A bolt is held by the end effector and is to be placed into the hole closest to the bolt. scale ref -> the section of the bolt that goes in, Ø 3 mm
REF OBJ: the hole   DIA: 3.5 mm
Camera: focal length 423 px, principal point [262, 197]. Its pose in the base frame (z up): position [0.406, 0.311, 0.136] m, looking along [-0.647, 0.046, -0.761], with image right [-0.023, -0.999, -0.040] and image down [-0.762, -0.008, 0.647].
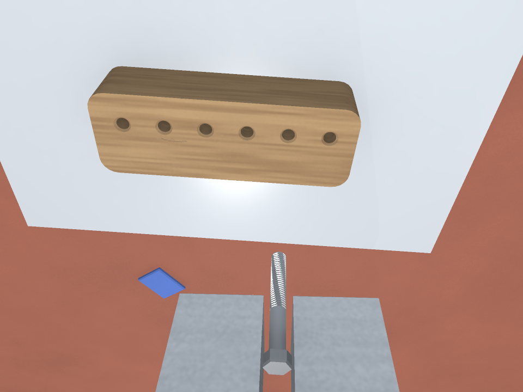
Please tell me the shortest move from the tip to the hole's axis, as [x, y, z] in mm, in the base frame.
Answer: [3.1, -2.2, 0.0]
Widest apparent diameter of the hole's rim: 13 px
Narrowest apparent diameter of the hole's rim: 11 px
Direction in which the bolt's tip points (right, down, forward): [0.04, -0.65, 0.76]
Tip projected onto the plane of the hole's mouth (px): [280, 145]
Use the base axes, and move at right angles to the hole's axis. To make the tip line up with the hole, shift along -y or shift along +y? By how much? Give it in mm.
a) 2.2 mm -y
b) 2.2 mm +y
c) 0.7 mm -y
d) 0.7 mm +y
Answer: a
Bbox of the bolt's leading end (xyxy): [271, 251, 286, 261]
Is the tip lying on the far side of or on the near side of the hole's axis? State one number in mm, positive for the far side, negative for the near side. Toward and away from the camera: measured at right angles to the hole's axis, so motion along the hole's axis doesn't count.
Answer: 3.1
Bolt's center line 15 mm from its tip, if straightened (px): [277, 320]
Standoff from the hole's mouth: 40.7 mm
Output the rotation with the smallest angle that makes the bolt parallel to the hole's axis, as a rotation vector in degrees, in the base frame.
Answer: [0, 0, 0]
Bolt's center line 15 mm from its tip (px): [277, 320]
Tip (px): [278, 256]
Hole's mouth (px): [288, 136]
